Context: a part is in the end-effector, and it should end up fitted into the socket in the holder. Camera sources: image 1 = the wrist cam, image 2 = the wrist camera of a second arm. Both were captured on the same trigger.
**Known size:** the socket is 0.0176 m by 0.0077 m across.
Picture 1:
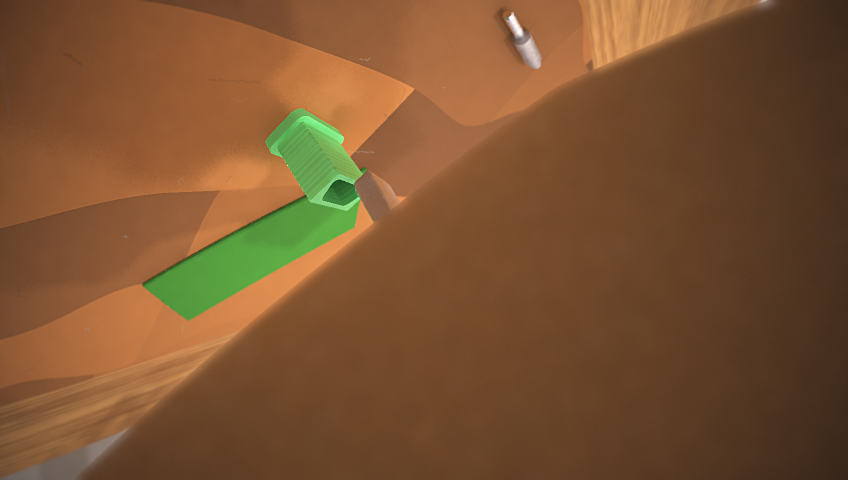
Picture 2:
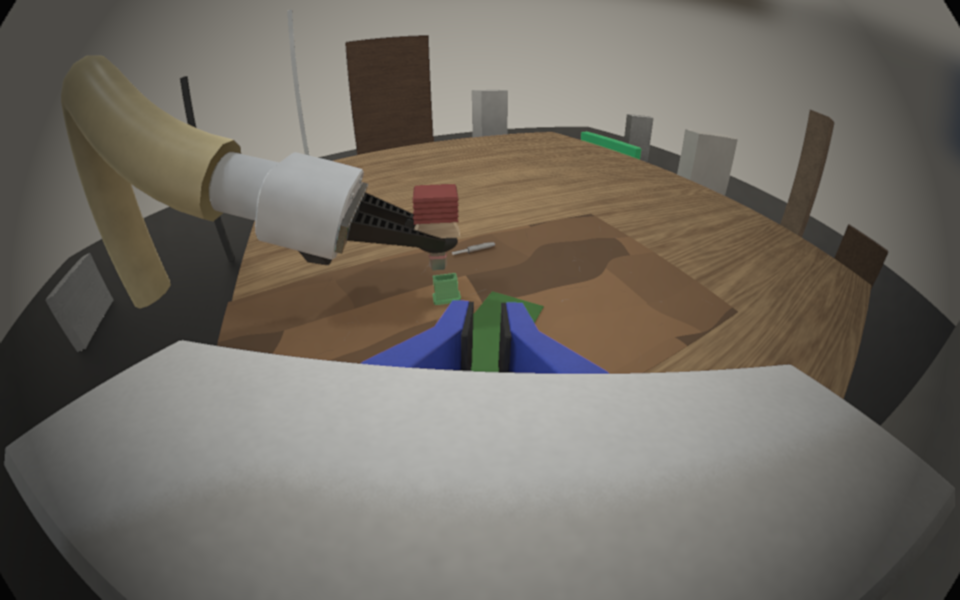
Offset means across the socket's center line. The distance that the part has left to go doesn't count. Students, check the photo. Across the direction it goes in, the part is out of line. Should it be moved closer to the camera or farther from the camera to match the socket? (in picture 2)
Closer

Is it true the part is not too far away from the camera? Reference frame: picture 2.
No

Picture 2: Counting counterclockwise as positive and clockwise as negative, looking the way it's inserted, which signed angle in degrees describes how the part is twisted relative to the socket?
-4°

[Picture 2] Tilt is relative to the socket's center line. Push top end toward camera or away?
away

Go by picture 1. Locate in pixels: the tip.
(369, 182)

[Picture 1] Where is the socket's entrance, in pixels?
(343, 194)

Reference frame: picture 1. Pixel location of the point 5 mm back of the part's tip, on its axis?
(378, 198)

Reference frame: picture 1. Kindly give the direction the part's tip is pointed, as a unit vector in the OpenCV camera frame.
[-0.51, -0.85, 0.16]

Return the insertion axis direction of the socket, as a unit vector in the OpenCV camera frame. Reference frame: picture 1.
[-0.59, -0.78, 0.21]

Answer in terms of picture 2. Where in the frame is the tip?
(438, 268)

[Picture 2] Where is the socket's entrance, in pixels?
(444, 277)

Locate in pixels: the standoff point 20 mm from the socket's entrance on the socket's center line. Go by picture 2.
(443, 257)

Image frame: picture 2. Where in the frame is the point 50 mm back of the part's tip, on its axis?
(436, 217)

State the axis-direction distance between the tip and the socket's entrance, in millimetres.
5 mm

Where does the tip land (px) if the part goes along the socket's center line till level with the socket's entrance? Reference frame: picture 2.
(438, 272)

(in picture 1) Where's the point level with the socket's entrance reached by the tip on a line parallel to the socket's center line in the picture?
(359, 168)

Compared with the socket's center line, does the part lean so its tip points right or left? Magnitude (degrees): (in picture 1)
right, 5 degrees

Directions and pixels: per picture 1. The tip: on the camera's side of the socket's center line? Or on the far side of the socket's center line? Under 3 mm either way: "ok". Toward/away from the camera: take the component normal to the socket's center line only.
camera's side

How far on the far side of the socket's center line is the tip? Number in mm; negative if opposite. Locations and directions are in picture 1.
-7
